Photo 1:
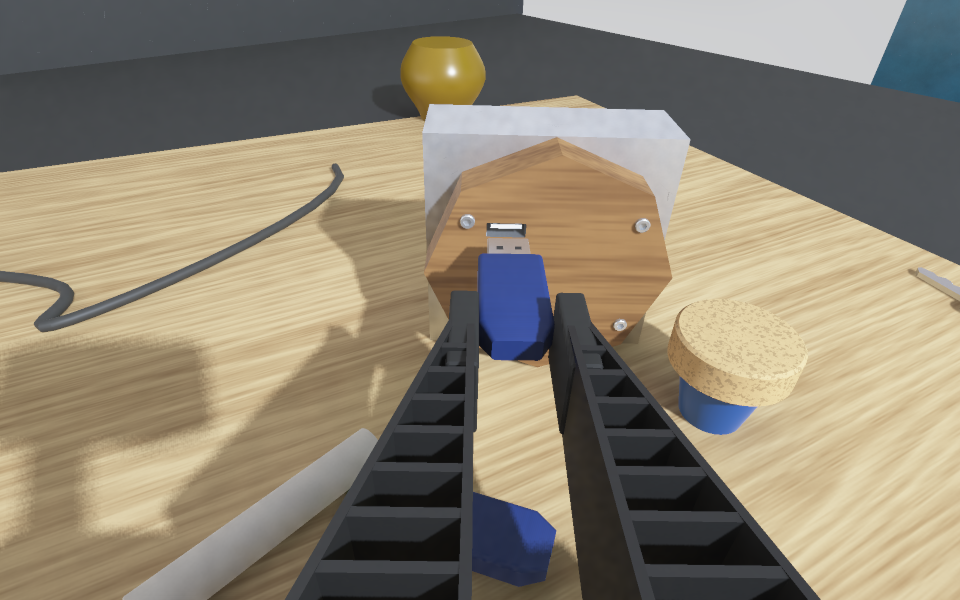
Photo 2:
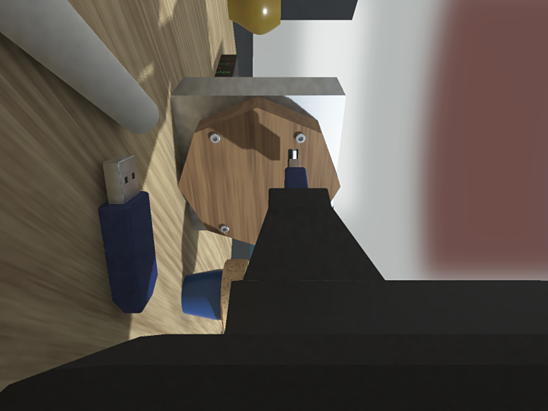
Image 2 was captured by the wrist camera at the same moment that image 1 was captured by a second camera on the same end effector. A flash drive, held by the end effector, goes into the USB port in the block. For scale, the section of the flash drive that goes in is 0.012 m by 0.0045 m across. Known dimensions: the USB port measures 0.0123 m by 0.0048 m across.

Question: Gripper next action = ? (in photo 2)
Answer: It's lined up and straight, so push it straight in.

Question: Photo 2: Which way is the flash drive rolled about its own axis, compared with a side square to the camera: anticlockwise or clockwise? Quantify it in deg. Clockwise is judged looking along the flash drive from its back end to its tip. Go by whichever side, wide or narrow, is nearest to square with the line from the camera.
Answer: Clockwise, 5.7 degrees

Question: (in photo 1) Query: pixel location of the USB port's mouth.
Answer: [506, 230]

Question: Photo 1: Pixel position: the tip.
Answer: [507, 244]

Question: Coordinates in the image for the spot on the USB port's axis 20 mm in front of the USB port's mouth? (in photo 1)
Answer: [508, 264]

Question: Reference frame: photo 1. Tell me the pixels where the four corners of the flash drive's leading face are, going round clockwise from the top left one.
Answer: [487, 237], [528, 238], [527, 251], [487, 250]

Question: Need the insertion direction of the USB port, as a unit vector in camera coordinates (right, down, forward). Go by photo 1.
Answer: [0.00, -0.59, 0.81]

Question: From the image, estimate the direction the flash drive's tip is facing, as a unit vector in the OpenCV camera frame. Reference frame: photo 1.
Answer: [-0.01, -0.59, 0.81]

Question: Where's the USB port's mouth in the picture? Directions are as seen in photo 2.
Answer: [292, 160]

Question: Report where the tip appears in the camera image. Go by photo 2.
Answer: [293, 170]

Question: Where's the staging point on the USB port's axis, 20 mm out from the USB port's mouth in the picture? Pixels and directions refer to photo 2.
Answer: [294, 183]

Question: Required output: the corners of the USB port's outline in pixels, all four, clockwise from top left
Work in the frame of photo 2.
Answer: [288, 149], [298, 149], [297, 171], [287, 171]

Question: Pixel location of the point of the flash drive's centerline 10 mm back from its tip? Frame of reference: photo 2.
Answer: [294, 181]

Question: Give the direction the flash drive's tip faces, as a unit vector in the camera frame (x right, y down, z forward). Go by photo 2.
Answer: [0.00, -0.59, 0.81]

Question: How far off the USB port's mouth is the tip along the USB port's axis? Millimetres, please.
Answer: 8.6 mm

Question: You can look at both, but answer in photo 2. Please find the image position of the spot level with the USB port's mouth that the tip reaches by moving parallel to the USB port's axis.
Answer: [292, 160]

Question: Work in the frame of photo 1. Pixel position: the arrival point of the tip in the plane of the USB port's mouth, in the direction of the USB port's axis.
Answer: [506, 230]
